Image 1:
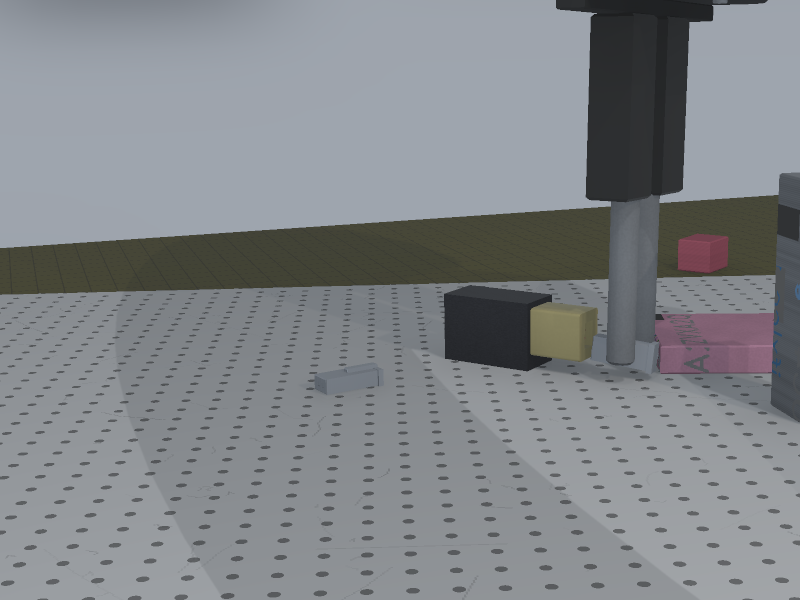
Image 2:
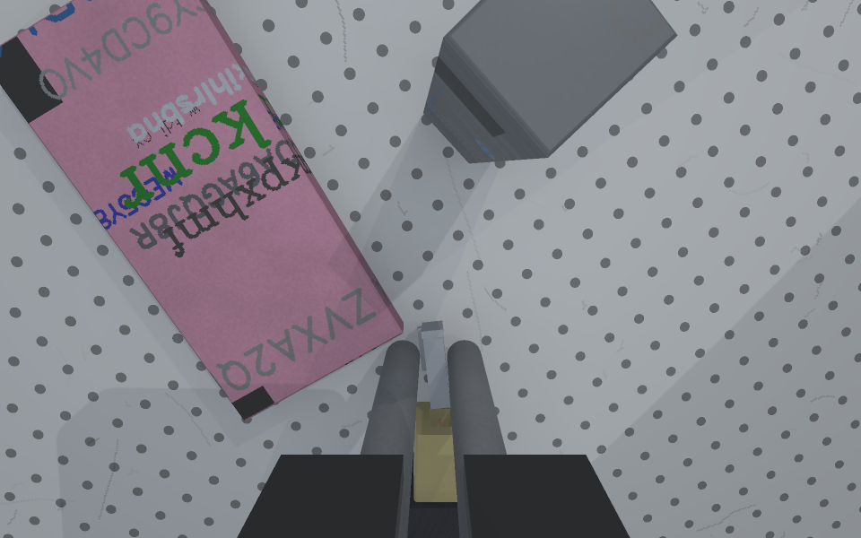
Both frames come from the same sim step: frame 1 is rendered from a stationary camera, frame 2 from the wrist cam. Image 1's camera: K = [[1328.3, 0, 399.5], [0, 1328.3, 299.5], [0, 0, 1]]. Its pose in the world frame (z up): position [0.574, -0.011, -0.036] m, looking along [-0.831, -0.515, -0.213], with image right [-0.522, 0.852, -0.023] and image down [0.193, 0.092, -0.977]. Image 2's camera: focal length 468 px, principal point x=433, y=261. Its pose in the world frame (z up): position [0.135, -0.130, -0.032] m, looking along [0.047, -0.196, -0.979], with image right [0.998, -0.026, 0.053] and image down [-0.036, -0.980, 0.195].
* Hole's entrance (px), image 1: x=588, y=334
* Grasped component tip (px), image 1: x=594, y=346
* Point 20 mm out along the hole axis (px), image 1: x=639, y=341
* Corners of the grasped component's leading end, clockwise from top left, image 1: x=593, y=335, x=598, y=333, x=595, y=357, x=590, y=360
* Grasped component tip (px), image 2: x=440, y=402
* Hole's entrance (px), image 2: x=441, y=417
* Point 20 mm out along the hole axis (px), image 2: x=443, y=350
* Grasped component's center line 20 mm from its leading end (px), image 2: x=433, y=335
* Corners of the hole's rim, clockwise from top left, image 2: x=429, y=408, x=450, y=408, x=453, y=426, x=430, y=426
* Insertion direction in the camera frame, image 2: [-0.04, 0.98, 0.19]
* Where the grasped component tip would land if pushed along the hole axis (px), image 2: x=440, y=409
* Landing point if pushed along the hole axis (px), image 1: x=588, y=345
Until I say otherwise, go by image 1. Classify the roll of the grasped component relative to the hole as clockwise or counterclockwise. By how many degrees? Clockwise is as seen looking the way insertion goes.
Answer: Clockwise, 3°
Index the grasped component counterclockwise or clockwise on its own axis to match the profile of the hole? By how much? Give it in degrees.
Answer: Counterclockwise, 3°
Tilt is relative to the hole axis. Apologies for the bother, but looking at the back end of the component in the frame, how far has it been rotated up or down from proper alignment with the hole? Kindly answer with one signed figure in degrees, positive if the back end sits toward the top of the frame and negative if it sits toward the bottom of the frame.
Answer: -3°
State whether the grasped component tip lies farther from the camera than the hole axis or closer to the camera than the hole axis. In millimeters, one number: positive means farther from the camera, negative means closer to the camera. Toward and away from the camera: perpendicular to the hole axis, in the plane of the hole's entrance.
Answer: +1.0
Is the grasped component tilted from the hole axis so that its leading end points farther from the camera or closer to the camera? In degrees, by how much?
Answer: Closer, 9°
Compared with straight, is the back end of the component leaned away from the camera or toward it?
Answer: Away from the camera
